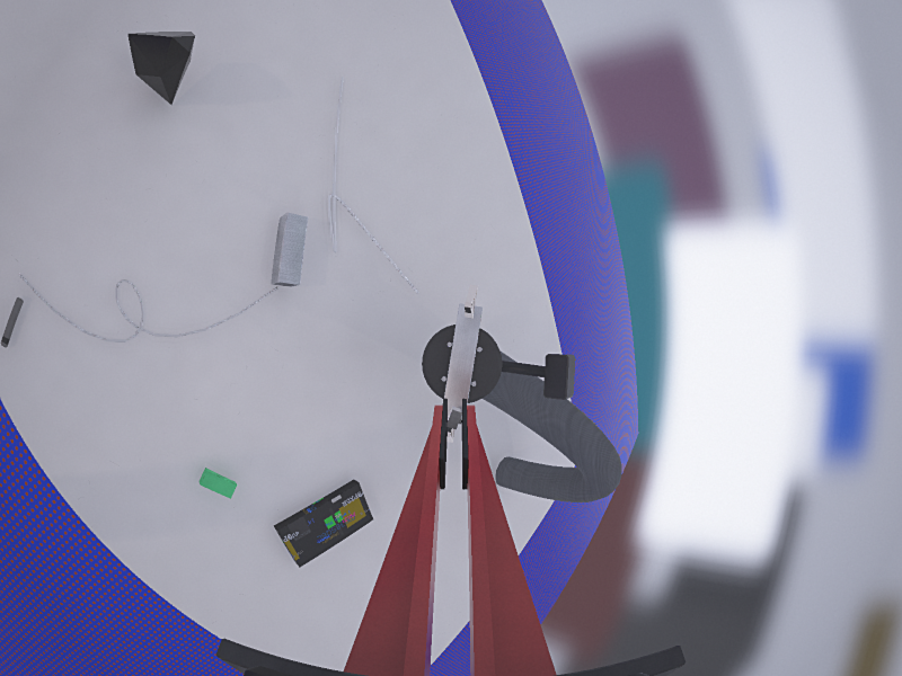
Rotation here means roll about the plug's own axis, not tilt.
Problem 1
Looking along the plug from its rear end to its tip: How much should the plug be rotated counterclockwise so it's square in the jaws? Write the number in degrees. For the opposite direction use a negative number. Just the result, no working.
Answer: +20

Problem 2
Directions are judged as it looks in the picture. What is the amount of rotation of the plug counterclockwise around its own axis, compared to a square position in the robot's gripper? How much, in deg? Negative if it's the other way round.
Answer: -20
